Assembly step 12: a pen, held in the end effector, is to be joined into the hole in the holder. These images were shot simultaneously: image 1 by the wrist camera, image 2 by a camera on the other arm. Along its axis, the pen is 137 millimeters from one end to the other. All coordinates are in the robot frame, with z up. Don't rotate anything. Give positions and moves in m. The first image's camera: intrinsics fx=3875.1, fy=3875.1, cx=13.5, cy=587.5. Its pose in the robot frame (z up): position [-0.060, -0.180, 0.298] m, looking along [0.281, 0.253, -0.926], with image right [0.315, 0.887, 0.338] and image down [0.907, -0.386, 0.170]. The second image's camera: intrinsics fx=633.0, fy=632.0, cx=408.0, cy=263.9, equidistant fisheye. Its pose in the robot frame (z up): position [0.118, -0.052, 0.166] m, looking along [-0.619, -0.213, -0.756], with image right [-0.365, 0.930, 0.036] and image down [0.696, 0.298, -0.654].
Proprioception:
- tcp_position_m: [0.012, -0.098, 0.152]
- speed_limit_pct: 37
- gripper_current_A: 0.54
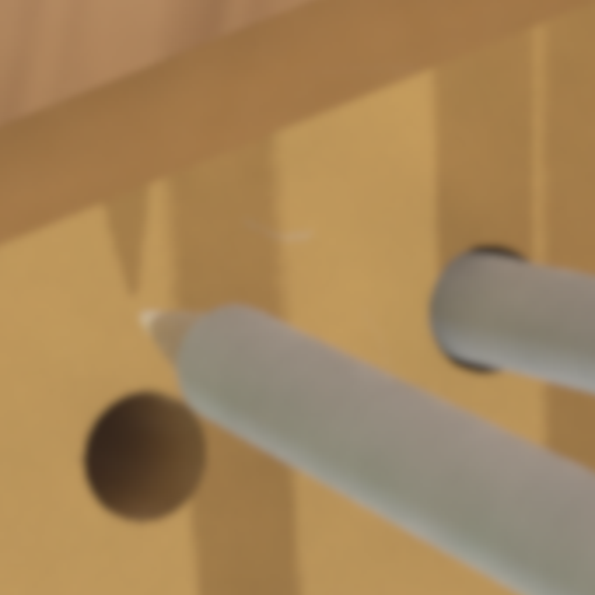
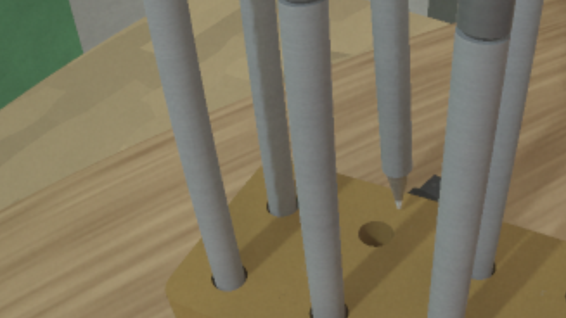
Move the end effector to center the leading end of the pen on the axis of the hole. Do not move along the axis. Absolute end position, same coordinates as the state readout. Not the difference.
[0.022, -0.101, 0.152]

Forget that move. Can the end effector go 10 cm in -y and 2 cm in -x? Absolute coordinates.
[-0.008, -0.198, 0.152]
